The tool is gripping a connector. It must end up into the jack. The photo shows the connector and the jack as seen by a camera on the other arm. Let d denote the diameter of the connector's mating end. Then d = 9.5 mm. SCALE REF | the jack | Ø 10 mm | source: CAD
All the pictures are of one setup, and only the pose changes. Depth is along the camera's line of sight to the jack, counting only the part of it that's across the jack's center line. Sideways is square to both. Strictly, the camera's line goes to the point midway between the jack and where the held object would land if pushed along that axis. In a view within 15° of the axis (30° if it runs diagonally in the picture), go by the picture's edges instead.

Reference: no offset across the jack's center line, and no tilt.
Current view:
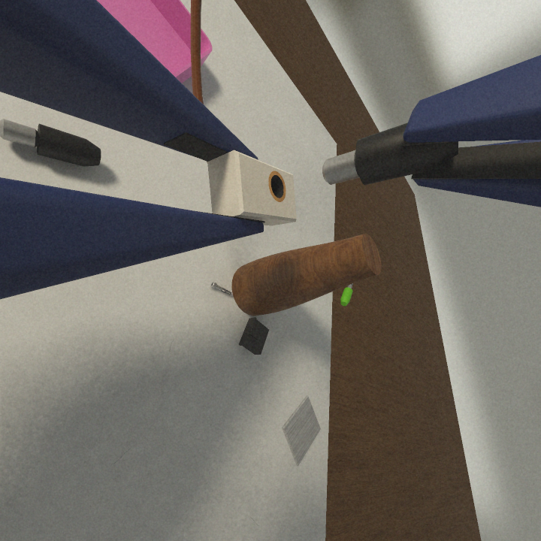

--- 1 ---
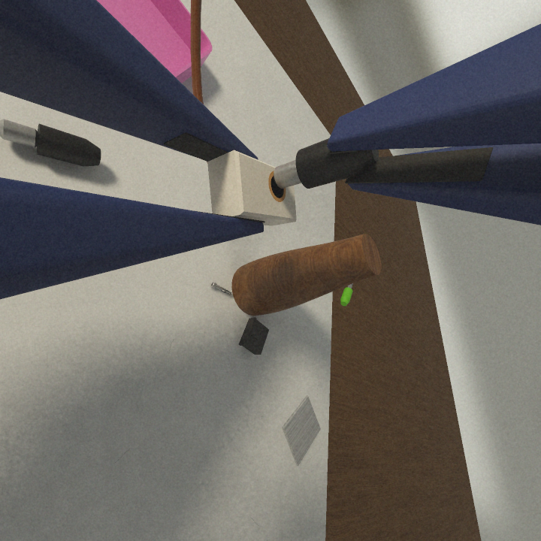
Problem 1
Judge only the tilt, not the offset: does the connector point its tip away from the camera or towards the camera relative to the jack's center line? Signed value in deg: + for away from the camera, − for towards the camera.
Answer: 0
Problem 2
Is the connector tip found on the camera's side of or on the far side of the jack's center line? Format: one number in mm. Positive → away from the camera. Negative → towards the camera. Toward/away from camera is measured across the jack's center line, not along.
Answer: 2
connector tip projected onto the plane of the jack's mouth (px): [277, 178]
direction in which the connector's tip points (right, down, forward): [-0.80, 0.04, 0.60]

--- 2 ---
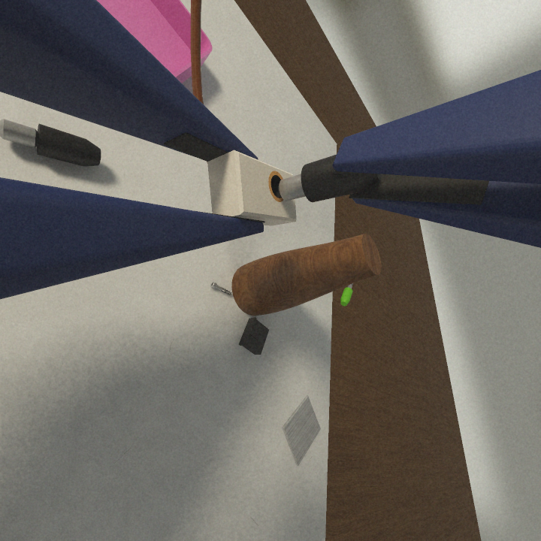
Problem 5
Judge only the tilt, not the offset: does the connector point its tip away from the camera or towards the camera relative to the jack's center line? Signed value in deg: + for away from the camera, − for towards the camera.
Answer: 0
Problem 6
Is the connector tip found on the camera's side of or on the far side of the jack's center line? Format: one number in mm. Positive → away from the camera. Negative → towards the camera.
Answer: 2
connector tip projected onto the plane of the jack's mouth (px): [281, 191]
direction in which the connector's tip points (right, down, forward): [-0.80, 0.03, 0.60]
